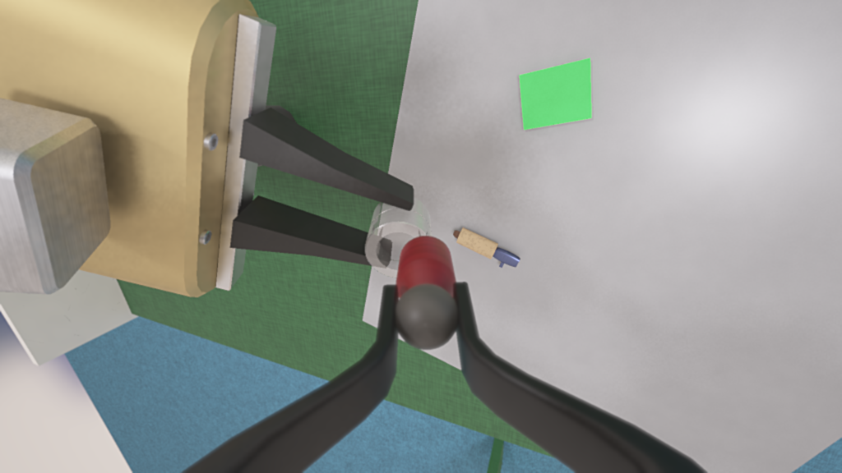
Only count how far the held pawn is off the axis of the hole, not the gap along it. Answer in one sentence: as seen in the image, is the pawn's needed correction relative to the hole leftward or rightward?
Its needed correction is leftward.
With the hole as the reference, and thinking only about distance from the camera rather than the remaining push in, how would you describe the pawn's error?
Closer to the camera than the target
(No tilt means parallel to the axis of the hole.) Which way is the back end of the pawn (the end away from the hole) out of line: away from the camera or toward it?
Toward it
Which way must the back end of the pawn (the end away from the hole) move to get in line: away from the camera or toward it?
Away from the camera
